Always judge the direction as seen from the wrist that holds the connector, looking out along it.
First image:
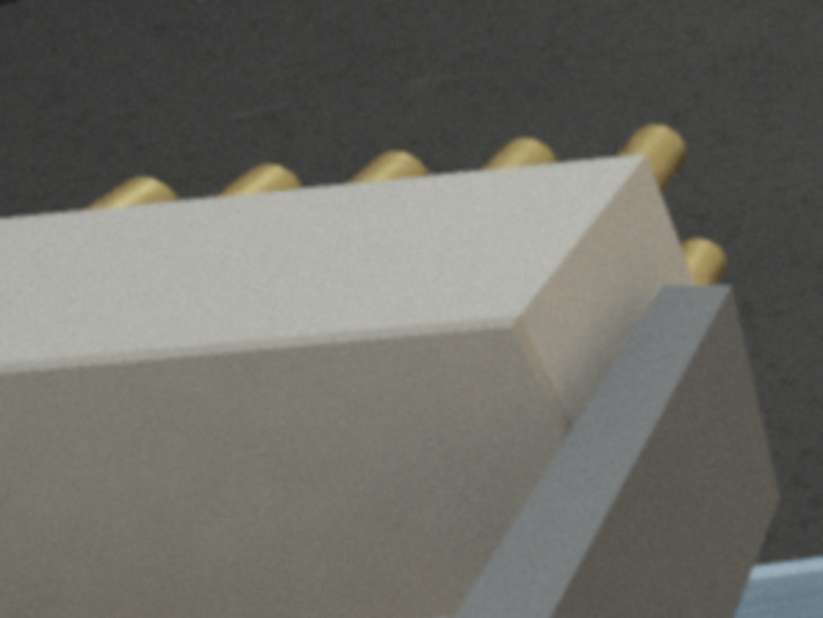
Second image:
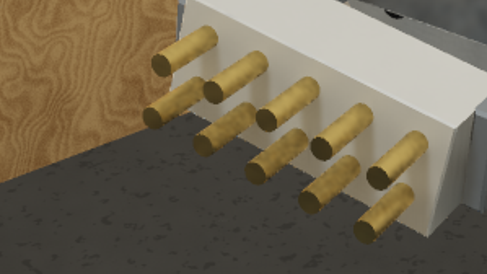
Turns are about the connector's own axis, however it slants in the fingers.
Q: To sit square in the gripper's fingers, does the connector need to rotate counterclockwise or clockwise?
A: clockwise
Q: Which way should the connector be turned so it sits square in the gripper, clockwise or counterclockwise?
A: clockwise
